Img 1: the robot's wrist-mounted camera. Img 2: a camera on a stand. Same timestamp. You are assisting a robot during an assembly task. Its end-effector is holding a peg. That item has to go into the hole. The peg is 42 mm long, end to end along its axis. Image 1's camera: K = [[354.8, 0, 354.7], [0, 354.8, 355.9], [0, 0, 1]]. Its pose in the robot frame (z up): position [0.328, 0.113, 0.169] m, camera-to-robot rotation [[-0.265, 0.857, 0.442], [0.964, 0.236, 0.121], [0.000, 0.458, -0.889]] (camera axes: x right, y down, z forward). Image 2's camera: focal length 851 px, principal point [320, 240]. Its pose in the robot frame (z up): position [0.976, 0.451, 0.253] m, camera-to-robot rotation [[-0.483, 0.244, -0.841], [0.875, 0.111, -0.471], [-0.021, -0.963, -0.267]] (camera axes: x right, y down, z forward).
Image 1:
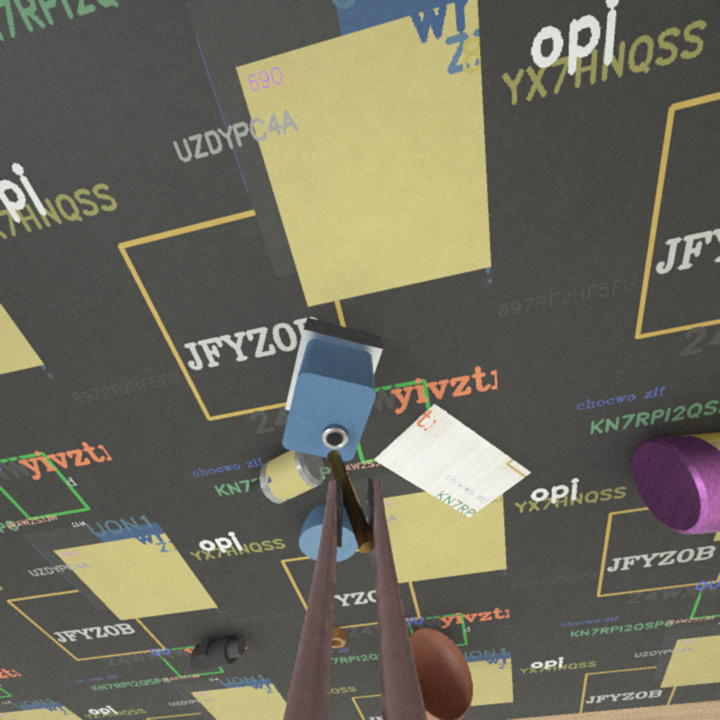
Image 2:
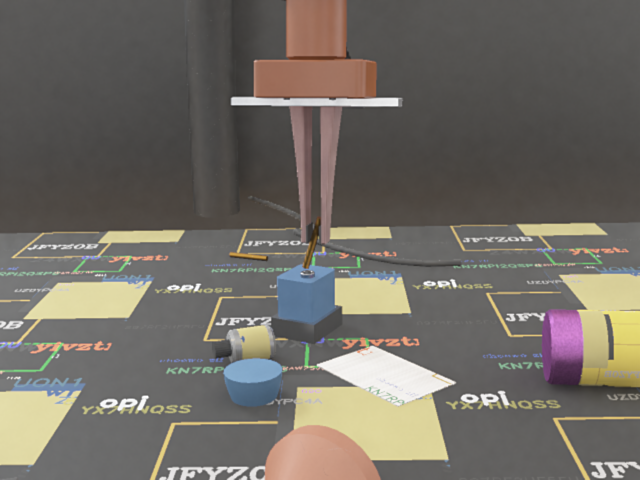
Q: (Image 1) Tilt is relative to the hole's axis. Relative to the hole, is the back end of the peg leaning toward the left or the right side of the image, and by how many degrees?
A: Toward the right side, 18 degrees

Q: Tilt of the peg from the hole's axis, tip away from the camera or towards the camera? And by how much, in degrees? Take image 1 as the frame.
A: 0°

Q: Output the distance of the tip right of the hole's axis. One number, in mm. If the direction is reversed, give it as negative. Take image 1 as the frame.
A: 0

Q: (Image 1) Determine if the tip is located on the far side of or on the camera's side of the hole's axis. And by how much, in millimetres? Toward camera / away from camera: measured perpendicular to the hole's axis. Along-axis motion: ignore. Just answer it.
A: 4 mm to the far side

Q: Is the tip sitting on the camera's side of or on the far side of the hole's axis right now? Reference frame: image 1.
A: Far side
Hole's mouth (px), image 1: [334, 439]
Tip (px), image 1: [333, 455]
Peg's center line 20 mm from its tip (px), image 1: [347, 492]
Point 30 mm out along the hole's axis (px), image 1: [330, 496]
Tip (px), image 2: [305, 267]
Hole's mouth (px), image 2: [307, 272]
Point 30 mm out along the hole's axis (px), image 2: [306, 235]
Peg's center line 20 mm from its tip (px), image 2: [312, 244]
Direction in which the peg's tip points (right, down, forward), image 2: [-0.28, 0.89, 0.35]
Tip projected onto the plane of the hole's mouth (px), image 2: [305, 273]
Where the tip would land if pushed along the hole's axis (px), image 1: [333, 446]
